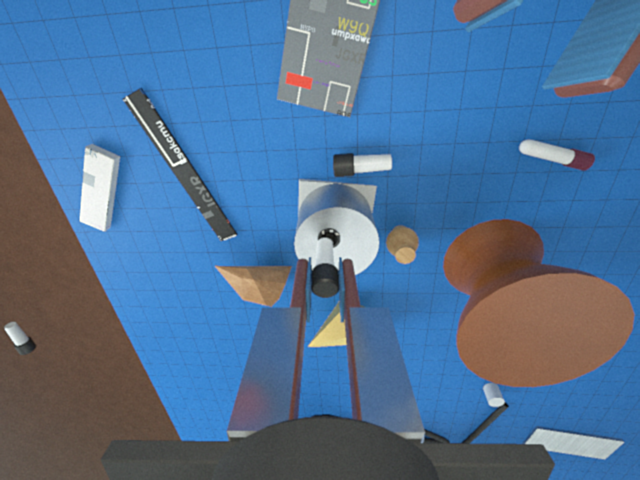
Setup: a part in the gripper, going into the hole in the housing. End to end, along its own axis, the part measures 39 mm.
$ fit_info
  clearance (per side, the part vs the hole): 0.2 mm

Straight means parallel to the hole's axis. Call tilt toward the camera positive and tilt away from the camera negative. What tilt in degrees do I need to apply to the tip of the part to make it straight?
-9°

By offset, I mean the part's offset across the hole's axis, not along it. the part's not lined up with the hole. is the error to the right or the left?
to the left
